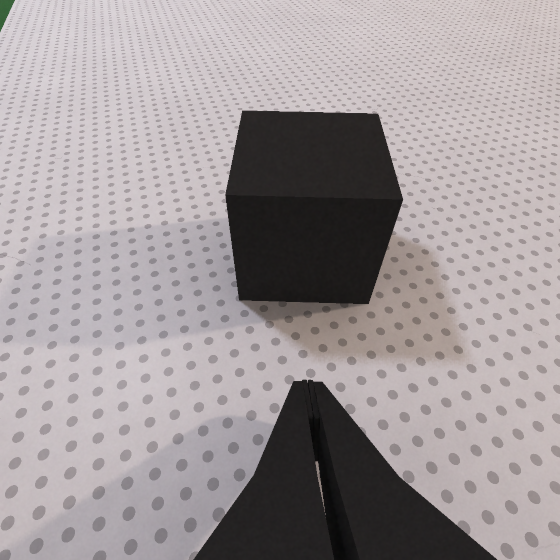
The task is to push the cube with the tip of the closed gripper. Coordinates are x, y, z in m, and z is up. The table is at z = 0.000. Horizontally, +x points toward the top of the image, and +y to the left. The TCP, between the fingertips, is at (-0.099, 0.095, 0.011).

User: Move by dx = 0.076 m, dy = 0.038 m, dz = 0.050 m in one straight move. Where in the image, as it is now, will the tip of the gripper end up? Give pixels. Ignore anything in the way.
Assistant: (206, 147)

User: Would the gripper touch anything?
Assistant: Yes

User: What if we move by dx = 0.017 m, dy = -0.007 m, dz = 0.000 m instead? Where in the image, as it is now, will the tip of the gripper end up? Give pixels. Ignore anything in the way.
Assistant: (324, 354)

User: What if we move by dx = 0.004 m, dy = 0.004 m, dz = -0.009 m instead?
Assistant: (295, 397)

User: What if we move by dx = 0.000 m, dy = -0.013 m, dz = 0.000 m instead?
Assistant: (343, 398)
